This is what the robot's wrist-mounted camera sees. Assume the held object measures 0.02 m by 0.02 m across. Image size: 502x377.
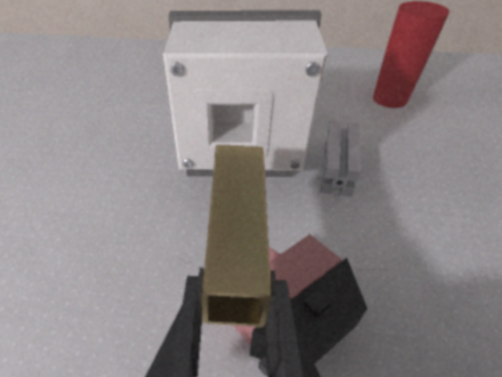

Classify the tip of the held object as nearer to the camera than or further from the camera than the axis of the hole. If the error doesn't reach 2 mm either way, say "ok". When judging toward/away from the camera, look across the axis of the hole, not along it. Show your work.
Tip at (238, 165), hole at (232, 126)
Gap along the axis ≈ 29.8 mm
Pushed straight in, it lands at (238, 126)
Its miss has a component of 0.4 px nearer to the camera
Scale that way ≈ 1.85 px/mm
Offset = 0.4 / 1.85 = 0.2 mm
=> ok

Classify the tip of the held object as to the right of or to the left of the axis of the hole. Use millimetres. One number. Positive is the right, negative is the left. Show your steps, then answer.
Tip at (238, 165), hole at (232, 126)
Gap along the axis ≈ 29.8 mm
Pushed straight in, it lands at (238, 126)
Its miss has a component of 6.1 px to the right
Scale that way ≈ 2.07 px/mm
Offset = 6.1 / 2.07 = 2.9 mm
=> 2.9

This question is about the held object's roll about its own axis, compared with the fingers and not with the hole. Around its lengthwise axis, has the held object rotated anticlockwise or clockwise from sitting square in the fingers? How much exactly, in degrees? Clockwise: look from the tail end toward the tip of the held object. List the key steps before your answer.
Across its tip, its midline runs from (214, 163) to (261, 166)
Square in the fingers, that would run from (214, 163) to (261, 166)
So it's rolled about 0°
=> 0°
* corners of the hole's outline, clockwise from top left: (210, 106), (254, 106), (252, 144), (212, 144)
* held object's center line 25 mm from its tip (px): (237, 206)
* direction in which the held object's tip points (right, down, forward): [0.05, -0.78, 0.63]
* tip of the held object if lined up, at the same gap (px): (231, 165)
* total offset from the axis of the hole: 3.0 mm
